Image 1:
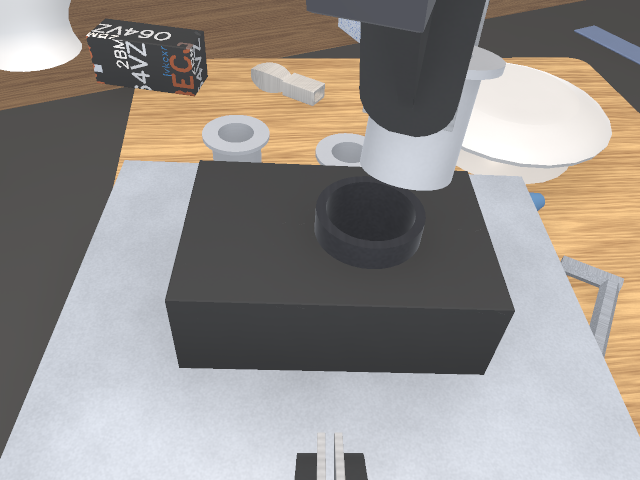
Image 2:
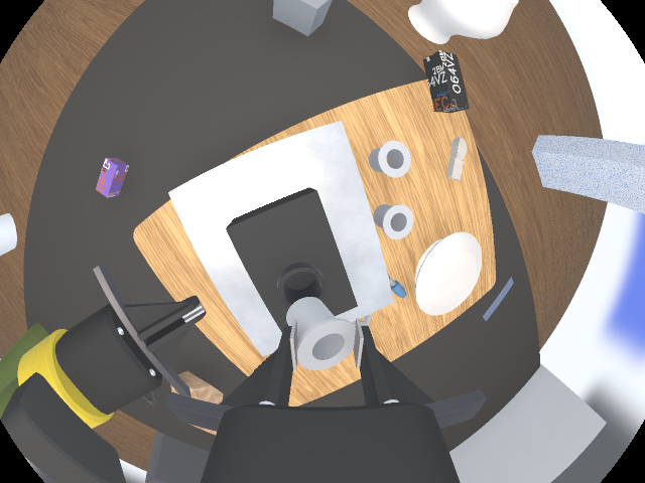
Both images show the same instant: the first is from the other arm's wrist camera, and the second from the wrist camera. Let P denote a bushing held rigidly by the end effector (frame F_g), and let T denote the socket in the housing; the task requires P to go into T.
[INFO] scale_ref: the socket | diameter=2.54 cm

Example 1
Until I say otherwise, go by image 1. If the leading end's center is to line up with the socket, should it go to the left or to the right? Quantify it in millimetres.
7.2 mm left
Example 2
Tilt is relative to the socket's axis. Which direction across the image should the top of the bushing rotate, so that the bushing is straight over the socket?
Left
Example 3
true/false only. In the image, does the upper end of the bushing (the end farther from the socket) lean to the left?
false
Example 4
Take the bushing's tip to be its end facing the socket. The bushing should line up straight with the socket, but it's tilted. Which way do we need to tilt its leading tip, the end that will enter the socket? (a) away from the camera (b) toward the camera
a
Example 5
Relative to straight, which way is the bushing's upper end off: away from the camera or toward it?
Its upper end is off away from the camera.
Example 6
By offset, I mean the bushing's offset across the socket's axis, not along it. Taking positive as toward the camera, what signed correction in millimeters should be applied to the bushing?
-1.2 mm
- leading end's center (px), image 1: (405, 168)
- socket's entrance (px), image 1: (370, 209)
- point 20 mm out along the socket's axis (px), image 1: (380, 150)
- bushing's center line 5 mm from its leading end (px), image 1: (410, 150)
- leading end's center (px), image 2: (306, 314)
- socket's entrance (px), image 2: (302, 289)
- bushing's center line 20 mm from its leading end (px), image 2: (320, 335)
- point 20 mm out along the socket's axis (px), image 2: (306, 307)
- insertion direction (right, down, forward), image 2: [-0.21, -0.29, 0.93]
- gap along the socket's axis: 16.7 mm
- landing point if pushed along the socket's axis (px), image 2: (302, 299)
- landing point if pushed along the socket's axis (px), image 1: (395, 217)
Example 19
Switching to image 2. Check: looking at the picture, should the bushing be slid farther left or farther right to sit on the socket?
Farther right
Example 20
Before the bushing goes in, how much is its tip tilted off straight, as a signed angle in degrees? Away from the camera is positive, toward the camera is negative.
-3°
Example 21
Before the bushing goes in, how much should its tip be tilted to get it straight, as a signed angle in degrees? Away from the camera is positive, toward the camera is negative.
+3°
